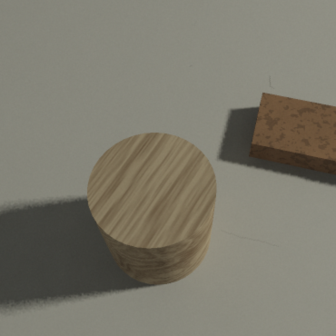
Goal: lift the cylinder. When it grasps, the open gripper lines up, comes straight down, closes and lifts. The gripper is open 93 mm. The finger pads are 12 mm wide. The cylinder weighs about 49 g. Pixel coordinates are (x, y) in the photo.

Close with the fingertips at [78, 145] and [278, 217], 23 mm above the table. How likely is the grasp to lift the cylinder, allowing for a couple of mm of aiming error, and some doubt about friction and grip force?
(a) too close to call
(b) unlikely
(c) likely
a
